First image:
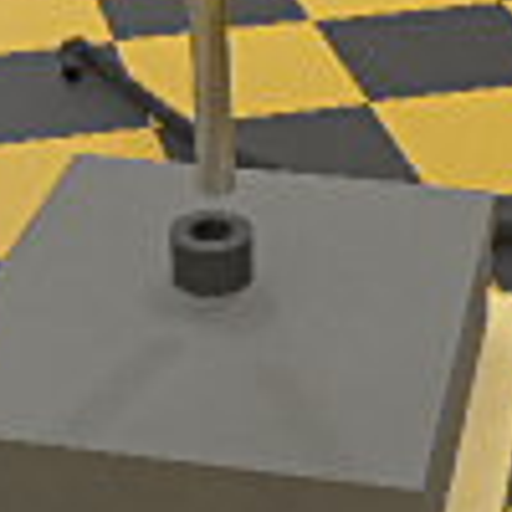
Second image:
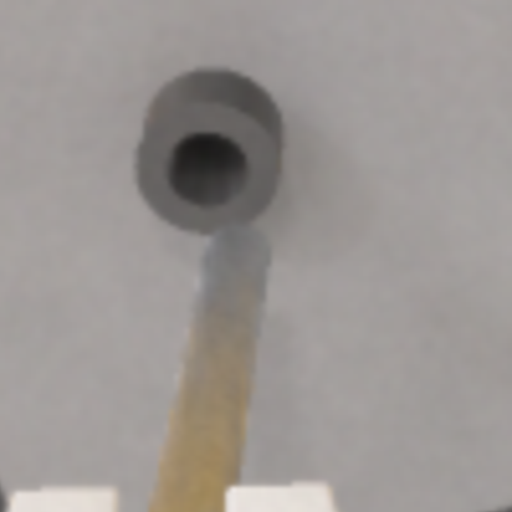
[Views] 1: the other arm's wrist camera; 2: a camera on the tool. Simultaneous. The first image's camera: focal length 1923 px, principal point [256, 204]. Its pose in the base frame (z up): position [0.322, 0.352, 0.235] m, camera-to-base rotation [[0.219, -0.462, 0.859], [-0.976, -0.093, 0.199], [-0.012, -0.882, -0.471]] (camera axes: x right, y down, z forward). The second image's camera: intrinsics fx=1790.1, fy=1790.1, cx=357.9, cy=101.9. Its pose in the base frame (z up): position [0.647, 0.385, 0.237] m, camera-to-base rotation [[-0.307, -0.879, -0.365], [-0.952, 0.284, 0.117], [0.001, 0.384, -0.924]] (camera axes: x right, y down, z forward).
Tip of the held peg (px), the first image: [216, 187]
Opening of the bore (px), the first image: [211, 230]
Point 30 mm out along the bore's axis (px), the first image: [206, 59]
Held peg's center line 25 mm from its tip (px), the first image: [209, 39]
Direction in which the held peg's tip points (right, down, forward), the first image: [0.03, 0.88, 0.47]
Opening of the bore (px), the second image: [207, 169]
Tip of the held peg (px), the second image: [238, 253]
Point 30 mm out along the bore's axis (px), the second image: [177, 331]
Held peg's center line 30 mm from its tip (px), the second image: [204, 444]
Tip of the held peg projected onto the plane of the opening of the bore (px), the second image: [244, 203]
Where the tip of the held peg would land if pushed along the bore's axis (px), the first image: [217, 244]
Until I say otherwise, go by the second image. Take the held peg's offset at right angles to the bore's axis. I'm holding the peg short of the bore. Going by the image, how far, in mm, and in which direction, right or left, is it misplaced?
3.9 mm, right
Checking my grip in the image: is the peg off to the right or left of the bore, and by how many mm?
Right, 3.9 mm
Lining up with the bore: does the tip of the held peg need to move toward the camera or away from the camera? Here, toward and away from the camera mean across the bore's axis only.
Toward
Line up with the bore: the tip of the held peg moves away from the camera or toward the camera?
Toward
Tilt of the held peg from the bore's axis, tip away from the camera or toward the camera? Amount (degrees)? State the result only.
Toward, 1 deg
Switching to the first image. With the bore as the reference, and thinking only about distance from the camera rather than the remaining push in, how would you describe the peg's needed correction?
Further from the camera
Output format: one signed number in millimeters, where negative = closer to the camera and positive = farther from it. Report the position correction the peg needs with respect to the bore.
4.7
